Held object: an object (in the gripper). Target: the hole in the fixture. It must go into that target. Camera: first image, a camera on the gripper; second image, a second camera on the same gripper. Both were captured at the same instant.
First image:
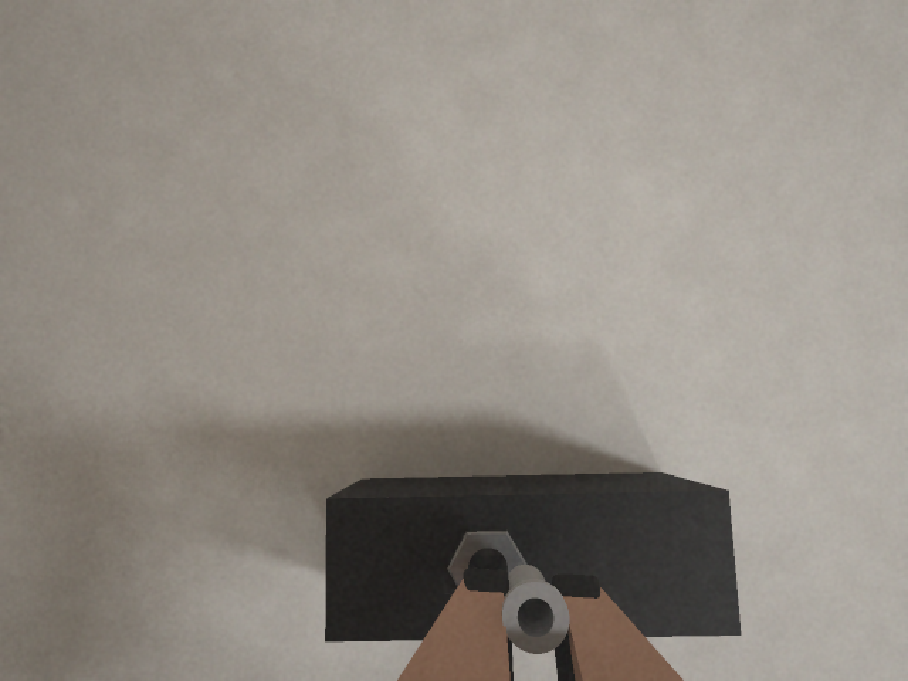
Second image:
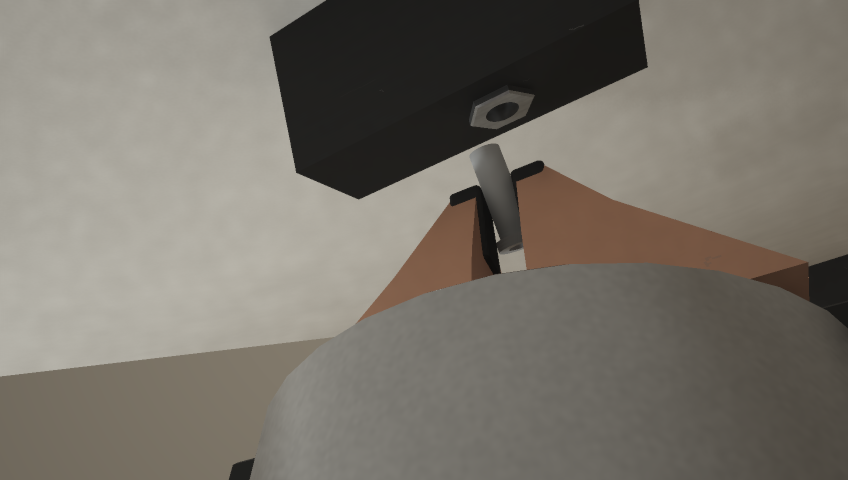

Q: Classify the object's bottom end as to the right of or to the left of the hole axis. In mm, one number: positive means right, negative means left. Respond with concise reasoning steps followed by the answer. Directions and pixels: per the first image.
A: Tip at (525, 585), hole at (488, 568)
Gap along the axis ≈ 6.9 mm
Pushed straight in, it lands at (521, 574)
Its miss has a component of 33.7 px right
Scale that way ≈ 5.62 px/mm
Offset = 33.7 / 5.62 = 6.0 mm
=> 6.0
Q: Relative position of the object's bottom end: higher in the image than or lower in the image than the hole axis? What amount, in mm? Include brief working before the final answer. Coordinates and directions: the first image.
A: Tip at (525, 585), hole at (488, 568)
Gap along the axis ≈ 6.9 mm
Pushed straight in, it lands at (521, 574)
Its miss has a component of 5.2 px toward the bottom of the picture
Scale that way ≈ 5.87 px/mm
Offset = 5.2 / 5.87 = 0.9 mm
=> 0.9 mm lower
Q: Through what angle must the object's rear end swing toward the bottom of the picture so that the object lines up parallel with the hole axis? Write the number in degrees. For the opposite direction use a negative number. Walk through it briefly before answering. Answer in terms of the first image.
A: Tip at (525, 585)
20 mm back along its center line: (534, 615)
If it were straight, that would be at (540, 627)
The difference has a component of 12.6 px toward the top of the picture
At about 8.01 px/mm, that's 12.6 / 8.01 = 1.6 mm
Its rear end leans asin(1.6 / 20) = 5° that way, so its tip points toward the bottom of the picture
=> 5
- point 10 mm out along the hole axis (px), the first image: (490, 584)
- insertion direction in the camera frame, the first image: [0.02, 0.14, 0.99]
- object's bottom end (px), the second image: (484, 151)
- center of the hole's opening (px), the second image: (502, 112)
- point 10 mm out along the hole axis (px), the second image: (516, 154)
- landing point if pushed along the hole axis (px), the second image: (474, 122)
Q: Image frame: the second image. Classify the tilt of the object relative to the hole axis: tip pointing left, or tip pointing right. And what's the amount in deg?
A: 3 degrees left
